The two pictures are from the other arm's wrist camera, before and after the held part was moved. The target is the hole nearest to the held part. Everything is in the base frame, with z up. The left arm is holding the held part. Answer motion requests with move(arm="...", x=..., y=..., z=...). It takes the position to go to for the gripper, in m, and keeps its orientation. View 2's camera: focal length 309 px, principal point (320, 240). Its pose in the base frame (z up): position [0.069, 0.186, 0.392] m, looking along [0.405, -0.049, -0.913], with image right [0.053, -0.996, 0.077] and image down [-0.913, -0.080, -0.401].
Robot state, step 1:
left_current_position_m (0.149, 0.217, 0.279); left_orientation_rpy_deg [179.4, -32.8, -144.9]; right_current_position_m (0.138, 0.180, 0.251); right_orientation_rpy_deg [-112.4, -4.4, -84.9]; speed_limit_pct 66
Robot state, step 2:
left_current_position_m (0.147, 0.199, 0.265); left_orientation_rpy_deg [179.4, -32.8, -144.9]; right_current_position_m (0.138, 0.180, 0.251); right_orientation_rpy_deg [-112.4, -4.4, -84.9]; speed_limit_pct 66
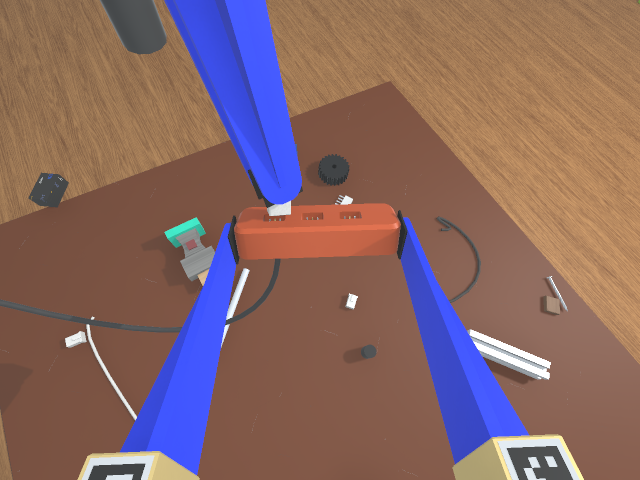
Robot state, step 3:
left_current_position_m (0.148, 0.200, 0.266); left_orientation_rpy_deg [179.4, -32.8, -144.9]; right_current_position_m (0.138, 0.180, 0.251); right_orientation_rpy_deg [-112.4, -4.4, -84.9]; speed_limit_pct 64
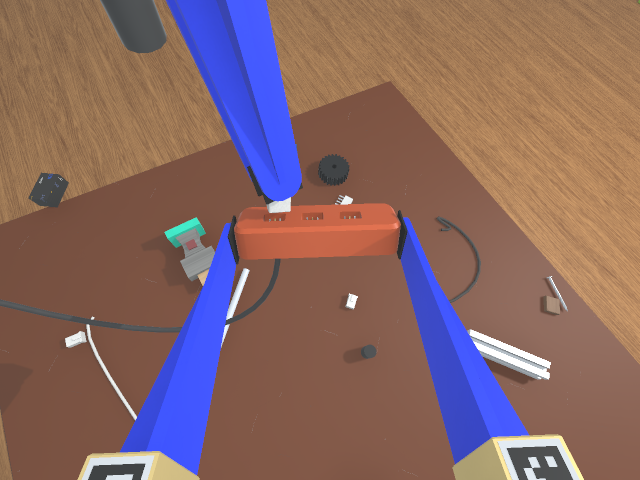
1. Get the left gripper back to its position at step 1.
move(arm="left", x=0.149, y=0.217, z=0.279)

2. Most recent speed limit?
64%
